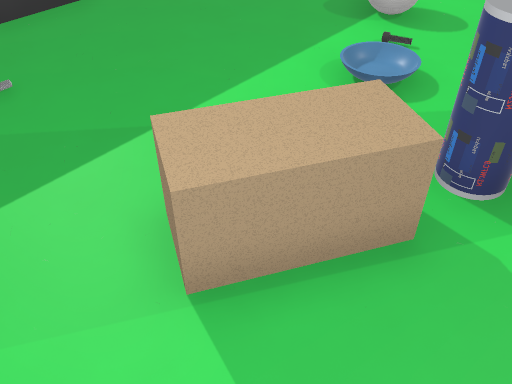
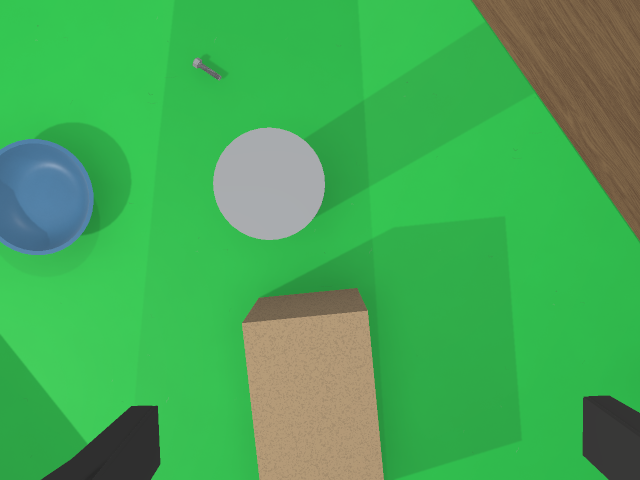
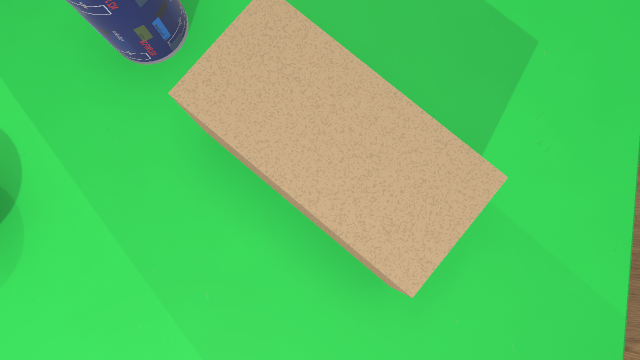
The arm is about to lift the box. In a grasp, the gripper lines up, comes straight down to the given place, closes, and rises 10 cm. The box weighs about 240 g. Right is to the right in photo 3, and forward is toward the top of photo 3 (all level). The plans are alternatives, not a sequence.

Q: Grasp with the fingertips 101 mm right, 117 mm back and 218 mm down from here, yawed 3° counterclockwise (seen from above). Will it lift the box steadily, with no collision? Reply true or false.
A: true

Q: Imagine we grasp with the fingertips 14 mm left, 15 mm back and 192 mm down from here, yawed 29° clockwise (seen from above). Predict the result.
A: It slips out as the fingers close.

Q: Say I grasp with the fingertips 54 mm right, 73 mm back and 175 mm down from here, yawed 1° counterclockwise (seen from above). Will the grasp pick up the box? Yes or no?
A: Yes

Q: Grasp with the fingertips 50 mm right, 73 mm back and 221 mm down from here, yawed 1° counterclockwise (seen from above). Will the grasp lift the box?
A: Yes.

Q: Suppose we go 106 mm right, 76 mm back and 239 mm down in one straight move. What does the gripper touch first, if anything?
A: The box

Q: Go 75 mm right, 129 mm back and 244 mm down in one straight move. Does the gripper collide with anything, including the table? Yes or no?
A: Yes

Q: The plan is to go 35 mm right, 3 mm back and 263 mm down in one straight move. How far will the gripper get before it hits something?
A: About 174 mm

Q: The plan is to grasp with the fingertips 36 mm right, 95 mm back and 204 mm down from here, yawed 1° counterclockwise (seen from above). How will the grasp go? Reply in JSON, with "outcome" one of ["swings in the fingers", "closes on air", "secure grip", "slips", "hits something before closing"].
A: {"outcome": "hits something before closing"}

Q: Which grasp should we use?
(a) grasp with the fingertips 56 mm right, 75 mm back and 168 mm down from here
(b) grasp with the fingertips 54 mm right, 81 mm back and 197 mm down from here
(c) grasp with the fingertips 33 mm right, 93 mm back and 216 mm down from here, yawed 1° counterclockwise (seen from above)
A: (b)

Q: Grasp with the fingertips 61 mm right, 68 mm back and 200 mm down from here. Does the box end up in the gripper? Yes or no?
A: Yes

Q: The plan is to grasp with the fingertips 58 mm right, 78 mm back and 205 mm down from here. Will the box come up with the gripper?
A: Yes.
